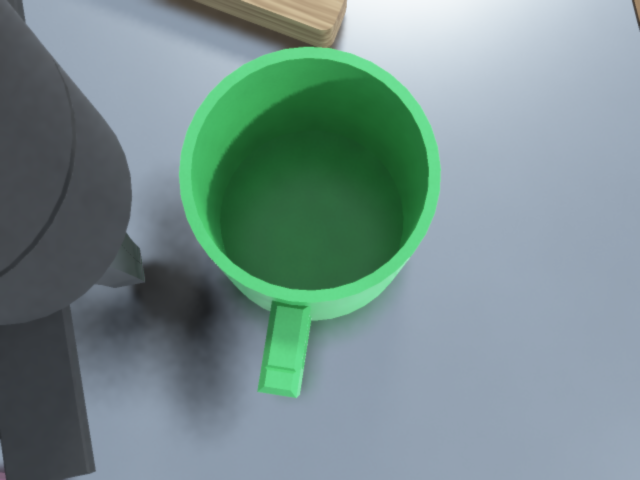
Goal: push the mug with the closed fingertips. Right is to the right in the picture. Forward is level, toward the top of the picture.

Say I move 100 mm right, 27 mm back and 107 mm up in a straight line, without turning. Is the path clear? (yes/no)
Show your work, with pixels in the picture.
Path of the gripper's tip: [128, 268] to [434, 324]
Height above the table: 13 mm to 120 mm
After 42 mm, a finger hits the mug at [194, 230].
Answer: no
